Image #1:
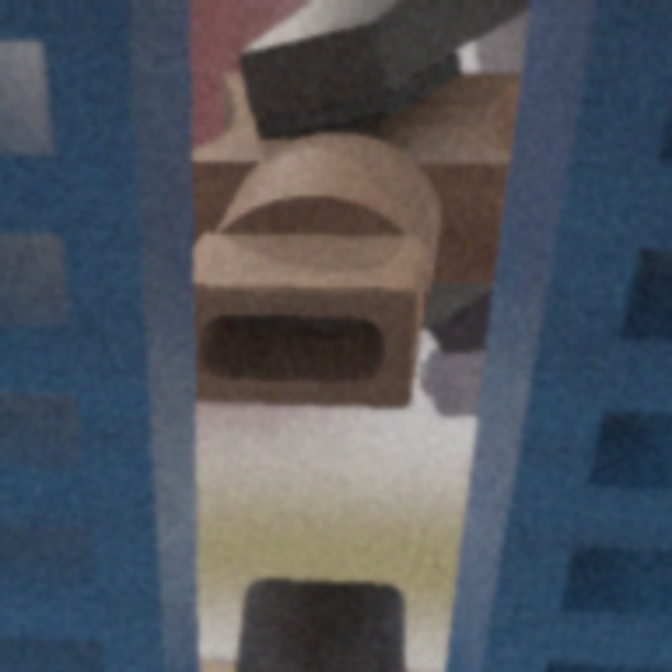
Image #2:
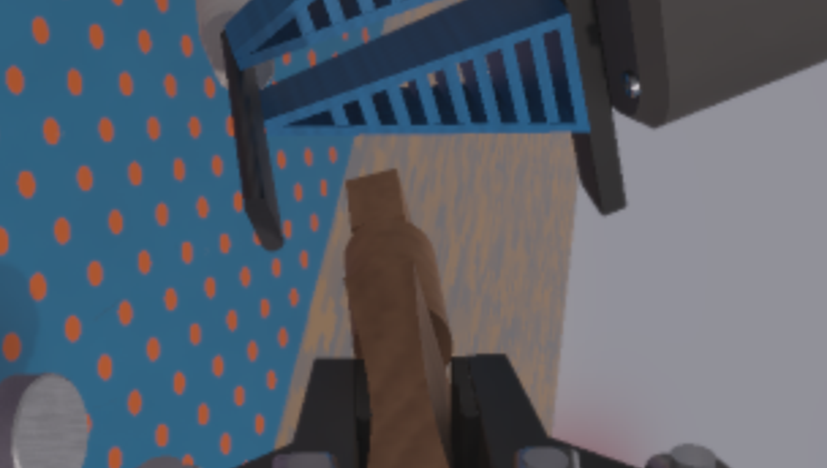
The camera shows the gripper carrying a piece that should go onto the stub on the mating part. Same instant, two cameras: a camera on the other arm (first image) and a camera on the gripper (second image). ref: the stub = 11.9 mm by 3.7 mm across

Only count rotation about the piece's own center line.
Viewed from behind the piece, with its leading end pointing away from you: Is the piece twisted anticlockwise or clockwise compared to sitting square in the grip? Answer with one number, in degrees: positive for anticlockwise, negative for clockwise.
13
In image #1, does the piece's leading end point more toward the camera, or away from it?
toward
